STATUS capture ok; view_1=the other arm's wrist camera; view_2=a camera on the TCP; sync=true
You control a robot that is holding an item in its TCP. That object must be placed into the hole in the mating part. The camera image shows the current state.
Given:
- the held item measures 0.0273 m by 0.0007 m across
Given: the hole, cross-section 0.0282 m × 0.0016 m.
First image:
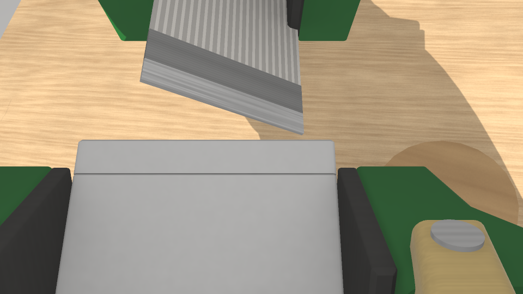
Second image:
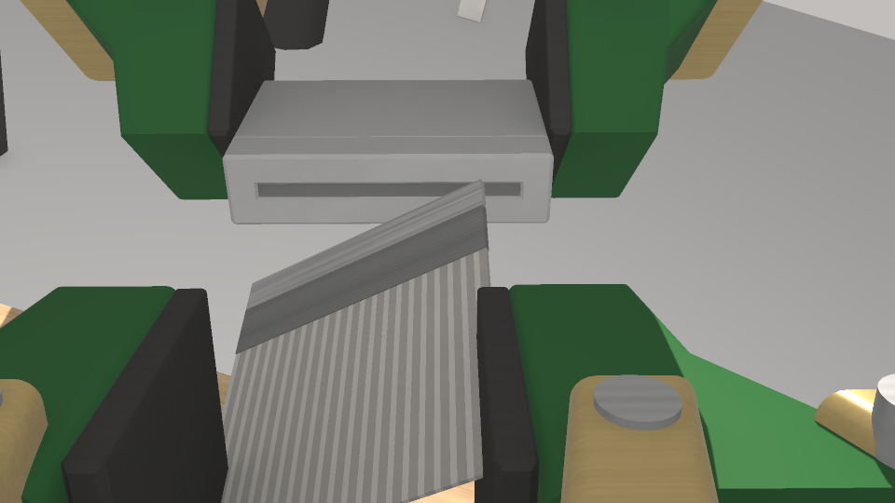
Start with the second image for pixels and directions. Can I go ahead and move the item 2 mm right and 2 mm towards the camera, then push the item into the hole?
Not yet. Swing the item's back end 10° towards the camera, pivoting on its leading end. Twist it 29° clockwise, as seen from its back end. Then make that move, and push it straight in.
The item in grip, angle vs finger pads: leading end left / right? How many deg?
0°
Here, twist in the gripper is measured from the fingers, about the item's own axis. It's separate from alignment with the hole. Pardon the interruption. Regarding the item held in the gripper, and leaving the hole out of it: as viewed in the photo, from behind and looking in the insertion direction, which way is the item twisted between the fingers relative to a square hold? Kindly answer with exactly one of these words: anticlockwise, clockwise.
anticlockwise
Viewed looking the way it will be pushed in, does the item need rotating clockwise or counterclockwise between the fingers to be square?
clockwise
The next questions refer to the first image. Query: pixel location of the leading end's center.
[227, 109]
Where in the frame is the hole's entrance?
[209, 150]
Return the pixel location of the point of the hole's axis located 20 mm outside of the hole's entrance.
[214, 33]
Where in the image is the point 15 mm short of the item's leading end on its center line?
[230, 38]
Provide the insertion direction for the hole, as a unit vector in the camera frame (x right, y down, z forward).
[0.00, 0.92, -0.38]
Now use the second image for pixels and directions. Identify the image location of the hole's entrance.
[389, 191]
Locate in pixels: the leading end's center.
[362, 235]
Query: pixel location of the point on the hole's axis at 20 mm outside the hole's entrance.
[378, 292]
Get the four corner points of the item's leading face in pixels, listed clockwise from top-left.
[256, 281], [476, 180], [479, 185], [259, 285]
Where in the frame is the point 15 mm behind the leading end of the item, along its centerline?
[351, 345]
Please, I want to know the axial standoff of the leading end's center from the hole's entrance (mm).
7
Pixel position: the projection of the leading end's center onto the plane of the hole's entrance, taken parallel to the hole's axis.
[367, 203]
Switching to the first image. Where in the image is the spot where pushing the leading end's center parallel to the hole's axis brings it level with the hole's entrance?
[226, 153]
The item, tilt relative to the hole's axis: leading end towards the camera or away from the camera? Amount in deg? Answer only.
10° towards
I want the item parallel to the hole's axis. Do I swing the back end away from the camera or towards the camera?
Towards
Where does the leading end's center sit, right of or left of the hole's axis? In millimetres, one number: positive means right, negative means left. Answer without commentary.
2
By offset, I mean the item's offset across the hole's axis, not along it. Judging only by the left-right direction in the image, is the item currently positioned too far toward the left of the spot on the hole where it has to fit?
No
